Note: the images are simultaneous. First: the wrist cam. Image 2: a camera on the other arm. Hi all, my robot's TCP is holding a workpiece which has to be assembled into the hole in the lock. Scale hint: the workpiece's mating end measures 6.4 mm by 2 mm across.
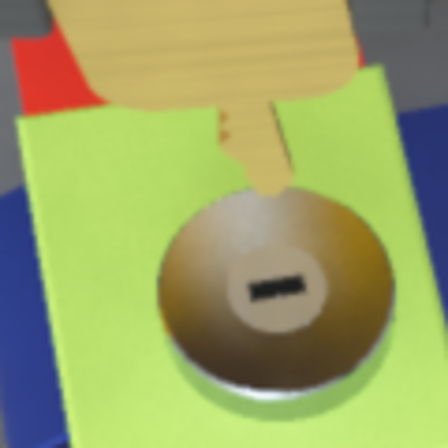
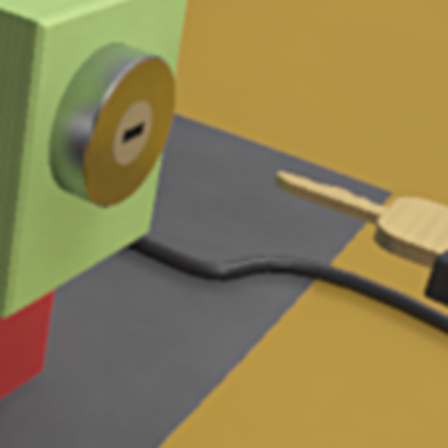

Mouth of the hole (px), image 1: (277, 288)
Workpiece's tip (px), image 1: (268, 188)
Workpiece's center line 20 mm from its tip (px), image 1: (235, 93)
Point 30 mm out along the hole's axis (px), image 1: (265, 167)
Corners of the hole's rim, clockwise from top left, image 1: (246, 283), (303, 273), (307, 292), (250, 302)
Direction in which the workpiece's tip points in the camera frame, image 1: [-0.01, 0.32, 0.95]
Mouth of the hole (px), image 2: (133, 132)
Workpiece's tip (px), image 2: (277, 178)
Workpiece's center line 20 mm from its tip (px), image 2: (384, 216)
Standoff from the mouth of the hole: 30.0 mm
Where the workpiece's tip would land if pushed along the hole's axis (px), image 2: (135, 119)
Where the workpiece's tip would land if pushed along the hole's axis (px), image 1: (279, 306)

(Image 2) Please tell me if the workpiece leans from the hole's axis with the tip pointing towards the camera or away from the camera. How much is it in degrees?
6.2° towards

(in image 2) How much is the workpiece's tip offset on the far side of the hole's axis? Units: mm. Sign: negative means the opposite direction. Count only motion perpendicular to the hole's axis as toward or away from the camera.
-1.0

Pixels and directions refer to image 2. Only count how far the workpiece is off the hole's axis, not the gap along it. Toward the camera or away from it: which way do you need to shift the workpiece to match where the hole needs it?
Away

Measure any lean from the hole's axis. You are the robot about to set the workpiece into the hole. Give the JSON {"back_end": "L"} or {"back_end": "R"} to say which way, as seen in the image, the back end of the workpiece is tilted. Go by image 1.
{"back_end": "L"}
